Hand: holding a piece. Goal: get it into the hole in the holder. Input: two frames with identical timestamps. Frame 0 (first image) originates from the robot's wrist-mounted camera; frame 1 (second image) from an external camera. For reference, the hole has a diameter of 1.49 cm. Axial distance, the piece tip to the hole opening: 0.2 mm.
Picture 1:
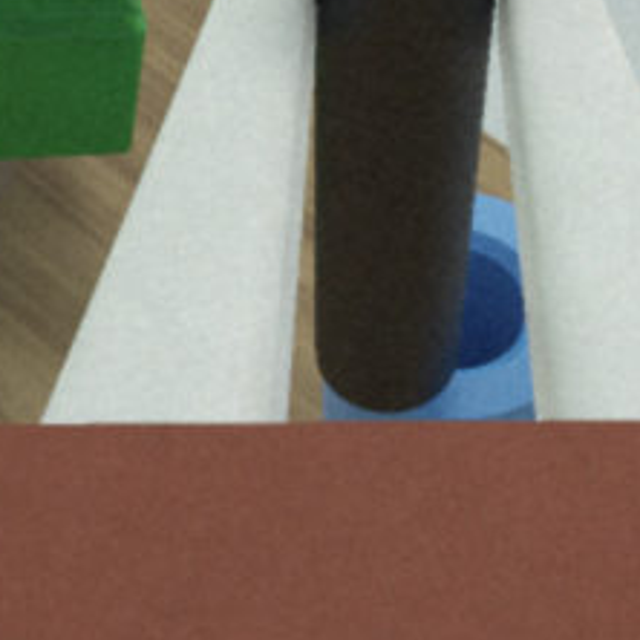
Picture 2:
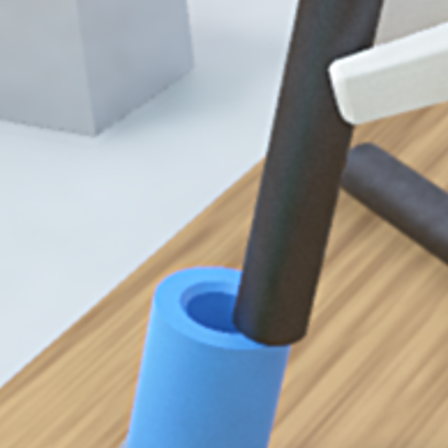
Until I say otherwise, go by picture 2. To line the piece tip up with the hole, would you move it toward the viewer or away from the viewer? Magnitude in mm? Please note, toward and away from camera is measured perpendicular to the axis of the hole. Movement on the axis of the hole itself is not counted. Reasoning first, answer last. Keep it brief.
Picture 2: leading end at [268, 328], hole at [225, 307]
Picture 1: leading end at [386, 354], hole at [455, 300]
Let g be the gap along the axis, d the offset away from picture 2's camera, and s the offset to the right in picture 2
s ≈ 8.8 mm
In picture 2 it looks -2.3 mm out along the axis: 0.84 g + 0.54 d - 0.01 s = -2.3
In picture 1 it looks -6.4 mm across the axis (right is positive): 0.97 d - 0.25 s = -6.4
Solving: g = 0.2 mm, d = -4.3 mm
=> away, 4.3 mm
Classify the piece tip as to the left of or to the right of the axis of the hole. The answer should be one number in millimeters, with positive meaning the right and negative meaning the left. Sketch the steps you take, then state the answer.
Leading end at [268, 328], hole at [225, 307]
Gap along the axis ≈ 0.2 mm
Pushed straight in, it lands at [268, 328]
Its miss has a component of 46.4 px to the right
Scale that way ≈ 5.28 px/mm
Offset = 46.4 / 5.28 = 8.8 mm
=> 8.8
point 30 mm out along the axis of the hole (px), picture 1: [472, 125]
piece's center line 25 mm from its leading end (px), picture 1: [393, 214]
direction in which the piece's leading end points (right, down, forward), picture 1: [-0.02, 0.64, 0.77]
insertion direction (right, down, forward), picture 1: [-0.02, 0.64, 0.77]
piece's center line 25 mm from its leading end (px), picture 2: [293, 216]
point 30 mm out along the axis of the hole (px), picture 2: [253, 173]
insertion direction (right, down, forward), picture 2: [-0.19, 0.81, 0.55]
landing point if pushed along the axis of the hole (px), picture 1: [386, 355]
